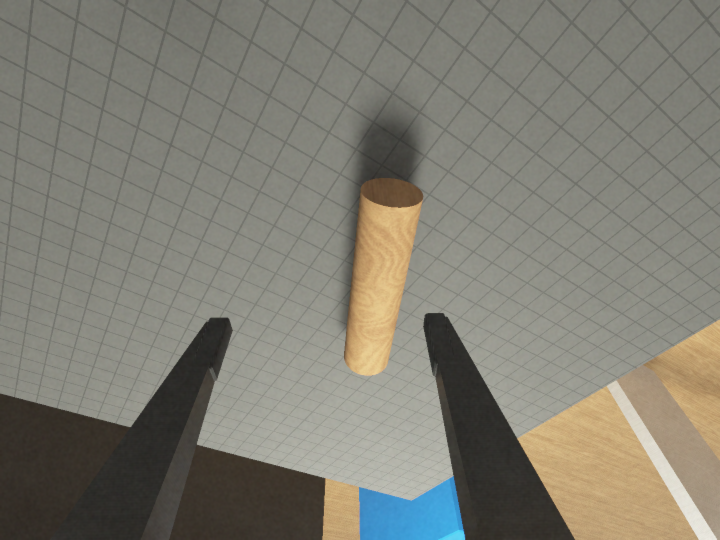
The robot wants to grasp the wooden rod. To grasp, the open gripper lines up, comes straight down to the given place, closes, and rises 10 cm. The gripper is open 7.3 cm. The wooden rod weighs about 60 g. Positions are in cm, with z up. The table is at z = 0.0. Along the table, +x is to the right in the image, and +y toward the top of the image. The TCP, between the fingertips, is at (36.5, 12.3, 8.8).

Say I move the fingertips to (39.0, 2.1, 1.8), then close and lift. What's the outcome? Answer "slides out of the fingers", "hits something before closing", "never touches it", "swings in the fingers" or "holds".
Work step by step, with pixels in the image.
Open fingertips: (324, 353) and (431, 351)
Their height above the table: 1.8 cm
Way in: clear.
The fingers overlap it by 1.3 cm from their tips.
Width at the pads: 3.0 cm
Once gripped, the pads press on it about 15° from head-on.
Weight: about 60 g
Center of mass: (376, 288), 5.6 cm horizontally from the middle of where it's gripped
The pads can hold that.
Answer: holds

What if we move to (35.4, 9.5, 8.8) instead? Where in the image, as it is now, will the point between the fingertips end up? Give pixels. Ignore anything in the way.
(305, 368)

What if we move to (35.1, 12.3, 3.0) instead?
(305, 237)

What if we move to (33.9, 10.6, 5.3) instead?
(279, 295)

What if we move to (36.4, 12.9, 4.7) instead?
(330, 247)
